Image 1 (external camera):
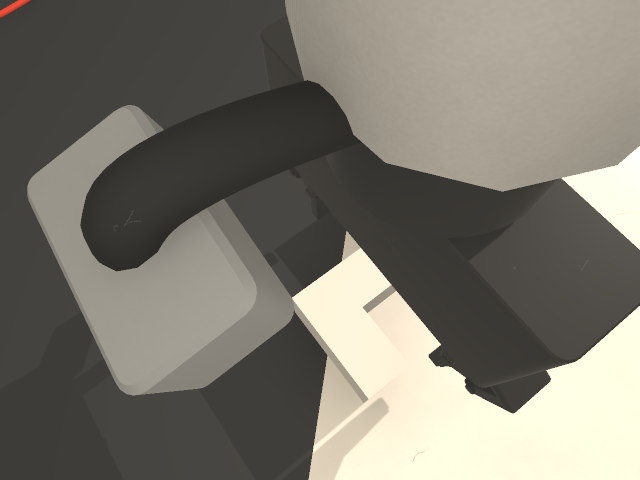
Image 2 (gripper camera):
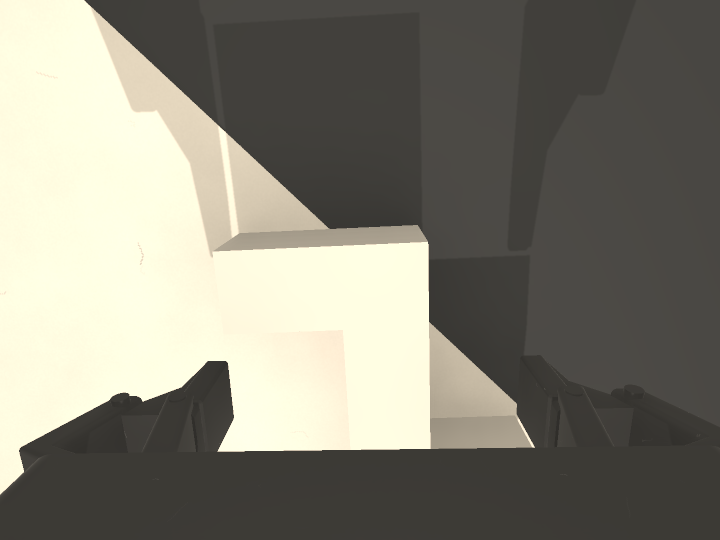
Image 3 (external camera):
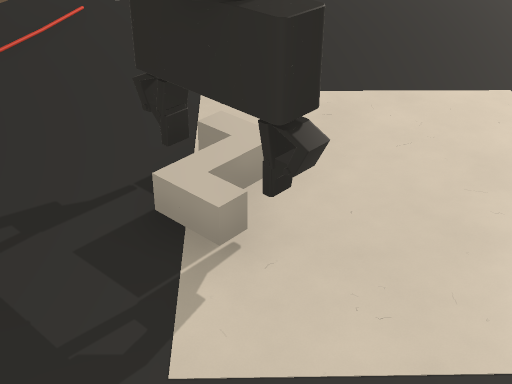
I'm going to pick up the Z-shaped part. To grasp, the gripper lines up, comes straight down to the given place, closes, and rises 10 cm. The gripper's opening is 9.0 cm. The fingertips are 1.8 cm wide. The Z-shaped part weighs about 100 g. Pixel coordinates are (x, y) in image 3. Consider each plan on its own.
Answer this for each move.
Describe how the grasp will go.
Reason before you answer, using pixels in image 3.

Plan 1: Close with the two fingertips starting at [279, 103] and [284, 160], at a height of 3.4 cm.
Way in: clear.
Between the pads: nothing. They close 0.7 cm short of it.
Answer: The fingers miss it, and close on air.

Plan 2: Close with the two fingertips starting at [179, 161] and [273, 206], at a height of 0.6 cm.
Way in: clear.
The fingers overlap it by 2.2 cm from their tips.
Width at the pads: 2.4 cm
Once gripped, the pads press on it head-on.
Weight: about 100 g
Center of mass: [220, 170], 0.1 cm horizontally from the middle of where it's gripped
The pads can hold that.
Answer: It's held firmly, and lifts cleanly.

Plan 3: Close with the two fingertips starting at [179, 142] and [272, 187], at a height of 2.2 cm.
Way in: clear.
The fingers overlap it by 0.6 cm from their tips.
Width at the pads: 2.4 cm
Once gripped, the pads press on it head-on.
Weight: about 100 g
Center of mass: [220, 170], 0.2 cm horizontally from the middle of where it's gripped
The pads can hold that.
Answer: It's held firmly, and lifts cleanly.

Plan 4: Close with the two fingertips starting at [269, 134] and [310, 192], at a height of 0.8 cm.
Way in: clear.
The fingers overlap it by 2.0 cm from their tips.
They meet a corner or a slope.
That's too steep for friction to hold.
Answer: It slips out as the fingers close.

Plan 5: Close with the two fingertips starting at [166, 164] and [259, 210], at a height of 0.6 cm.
Way in: clear.
The fingers overlap it by 2.2 cm from their tips.
Width at the pads: 2.4 cm
Once gripped, the pads press on it head-on.
Weight: about 100 g
Center of mass: [220, 170], 1.0 cm horizontally from the middle of where it's gripped
The pads can hold that.
Answer: It's held firmly, and lifts cleanly.
